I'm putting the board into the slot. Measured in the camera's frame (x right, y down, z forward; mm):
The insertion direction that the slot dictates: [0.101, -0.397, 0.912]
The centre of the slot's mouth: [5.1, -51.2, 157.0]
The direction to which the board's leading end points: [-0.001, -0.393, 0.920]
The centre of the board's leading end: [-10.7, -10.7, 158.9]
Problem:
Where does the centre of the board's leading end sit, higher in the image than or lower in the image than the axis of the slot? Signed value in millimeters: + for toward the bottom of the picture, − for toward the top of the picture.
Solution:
+37.9
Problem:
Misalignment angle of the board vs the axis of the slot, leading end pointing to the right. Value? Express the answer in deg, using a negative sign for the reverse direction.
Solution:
-6
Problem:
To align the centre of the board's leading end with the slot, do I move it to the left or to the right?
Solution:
right
